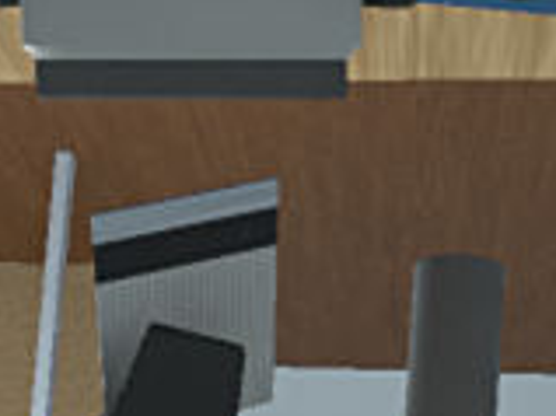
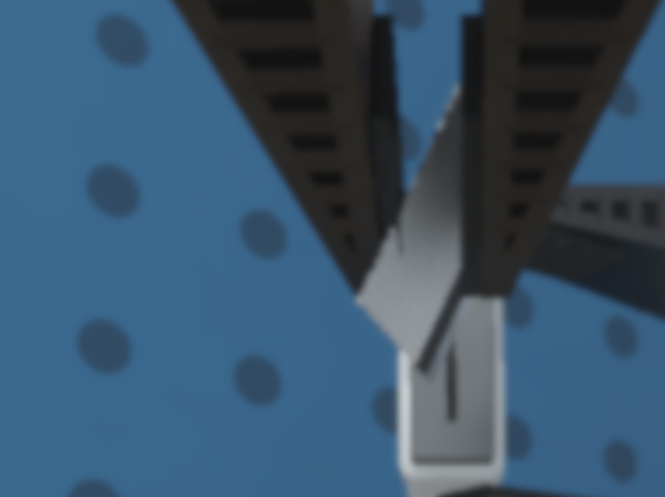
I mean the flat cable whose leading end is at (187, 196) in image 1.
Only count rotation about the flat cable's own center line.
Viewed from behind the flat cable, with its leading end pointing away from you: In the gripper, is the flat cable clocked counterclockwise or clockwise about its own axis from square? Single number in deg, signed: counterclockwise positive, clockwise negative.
-26
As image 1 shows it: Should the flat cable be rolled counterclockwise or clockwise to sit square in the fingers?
Clockwise
